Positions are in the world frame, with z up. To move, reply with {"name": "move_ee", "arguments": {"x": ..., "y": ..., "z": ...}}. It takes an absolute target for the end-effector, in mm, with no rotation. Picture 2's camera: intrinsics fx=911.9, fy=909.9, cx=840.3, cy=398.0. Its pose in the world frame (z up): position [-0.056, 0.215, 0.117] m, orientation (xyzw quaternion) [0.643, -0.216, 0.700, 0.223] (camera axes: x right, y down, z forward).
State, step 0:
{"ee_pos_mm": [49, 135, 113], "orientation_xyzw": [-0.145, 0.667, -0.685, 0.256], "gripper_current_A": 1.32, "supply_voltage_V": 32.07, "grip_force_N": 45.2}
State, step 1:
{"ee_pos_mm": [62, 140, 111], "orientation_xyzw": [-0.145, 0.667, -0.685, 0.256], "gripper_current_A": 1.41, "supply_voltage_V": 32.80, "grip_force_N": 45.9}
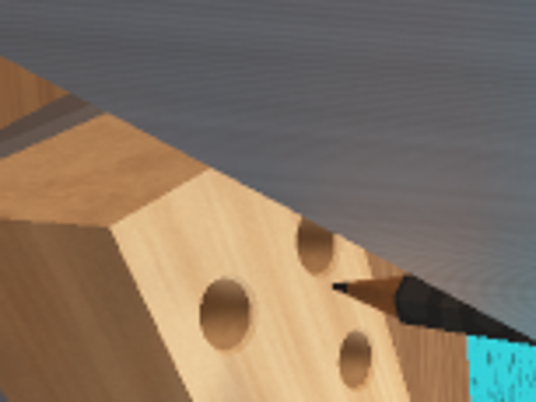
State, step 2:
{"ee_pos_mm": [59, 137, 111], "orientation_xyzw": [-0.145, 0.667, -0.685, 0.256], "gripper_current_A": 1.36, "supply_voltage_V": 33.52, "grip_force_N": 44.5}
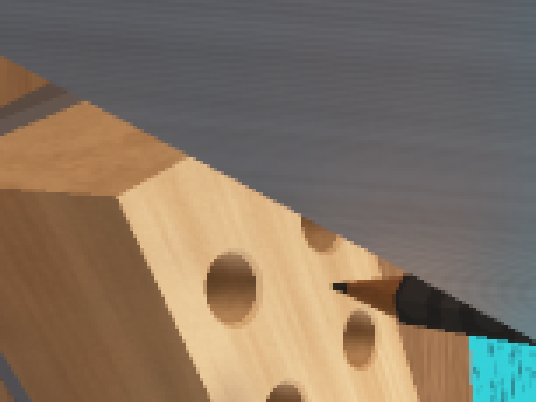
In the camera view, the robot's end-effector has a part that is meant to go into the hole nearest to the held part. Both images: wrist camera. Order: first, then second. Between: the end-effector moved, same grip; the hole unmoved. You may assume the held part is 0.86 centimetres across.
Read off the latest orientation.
[-0.145, 0.667, -0.685, 0.256]
